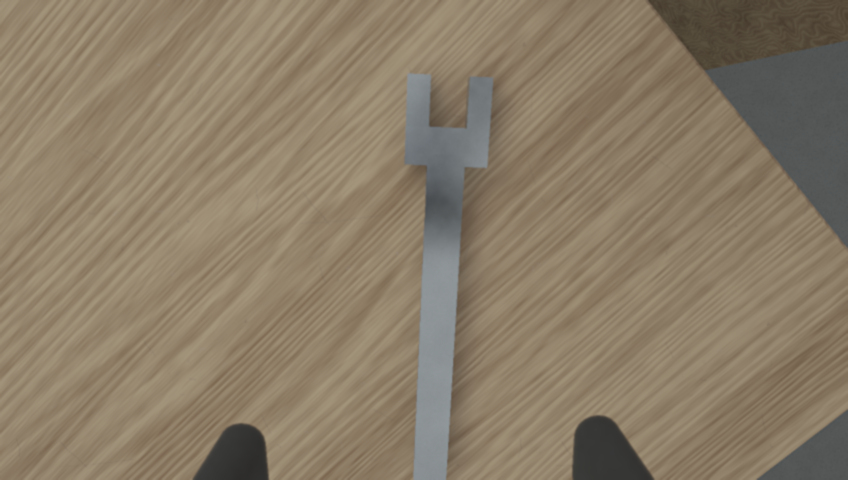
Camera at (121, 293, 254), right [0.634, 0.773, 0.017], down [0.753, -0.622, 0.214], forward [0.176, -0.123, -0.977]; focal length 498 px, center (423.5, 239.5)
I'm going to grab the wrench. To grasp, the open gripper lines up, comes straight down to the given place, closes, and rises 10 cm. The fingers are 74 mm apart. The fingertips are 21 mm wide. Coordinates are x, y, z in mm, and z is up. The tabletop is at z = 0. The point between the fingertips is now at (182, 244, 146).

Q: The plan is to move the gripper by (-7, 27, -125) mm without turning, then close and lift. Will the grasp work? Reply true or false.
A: false

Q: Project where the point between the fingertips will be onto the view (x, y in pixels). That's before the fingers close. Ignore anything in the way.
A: (453, 247)

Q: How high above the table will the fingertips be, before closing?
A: 21 mm

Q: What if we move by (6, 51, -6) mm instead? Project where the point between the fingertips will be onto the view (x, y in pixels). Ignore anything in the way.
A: (597, 338)

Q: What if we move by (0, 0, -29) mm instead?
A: (419, 393)

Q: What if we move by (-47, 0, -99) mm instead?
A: (348, 231)
